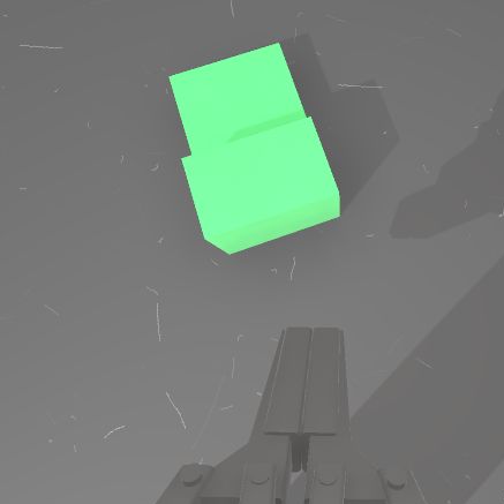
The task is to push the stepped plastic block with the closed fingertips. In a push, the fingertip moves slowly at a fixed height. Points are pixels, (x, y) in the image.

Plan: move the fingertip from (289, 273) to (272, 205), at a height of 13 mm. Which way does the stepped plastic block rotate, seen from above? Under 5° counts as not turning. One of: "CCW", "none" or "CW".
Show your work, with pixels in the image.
In the image, it goes mostly up.
The center of mass is at (257, 158).
The push's line passes through the center of mass.
Pushing up, through the center of mass, slides it with almost no turn.
Answer: none
